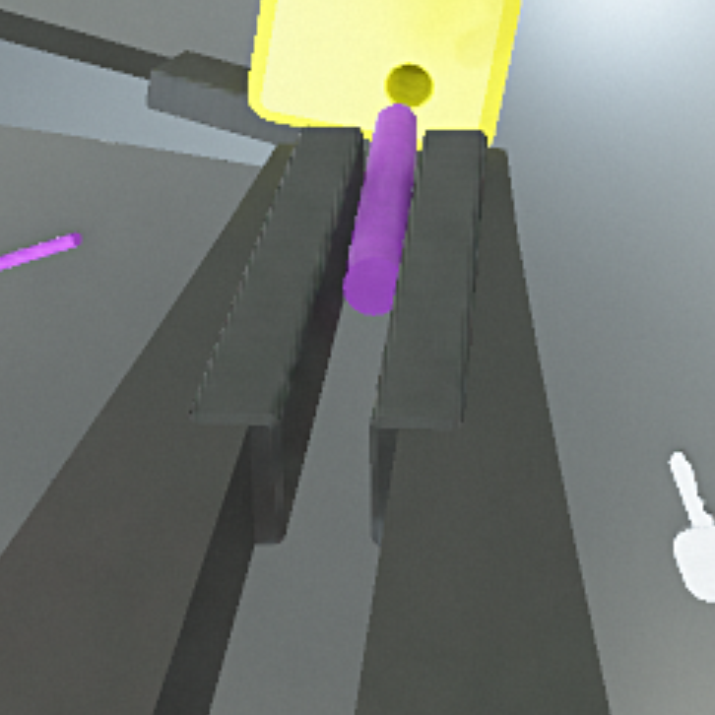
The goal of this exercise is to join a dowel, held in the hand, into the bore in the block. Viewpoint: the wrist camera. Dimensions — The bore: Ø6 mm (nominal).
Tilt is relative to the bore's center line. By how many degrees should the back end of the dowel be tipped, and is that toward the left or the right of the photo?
2.7°, toward the left.

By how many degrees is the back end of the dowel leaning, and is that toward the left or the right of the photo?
2.7°, toward the right.

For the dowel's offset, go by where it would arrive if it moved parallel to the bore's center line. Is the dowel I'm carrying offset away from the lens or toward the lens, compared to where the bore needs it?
It's offset toward the lens.

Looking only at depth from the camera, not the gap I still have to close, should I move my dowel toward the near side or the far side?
Toward the far side.

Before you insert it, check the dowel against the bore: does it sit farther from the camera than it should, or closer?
Closer

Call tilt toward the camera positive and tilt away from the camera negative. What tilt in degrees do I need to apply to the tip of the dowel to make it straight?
+4.5°

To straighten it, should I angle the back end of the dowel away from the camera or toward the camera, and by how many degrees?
Away from the camera, 4.5 degrees

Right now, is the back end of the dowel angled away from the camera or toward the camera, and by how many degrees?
Toward the camera, 4.5 degrees
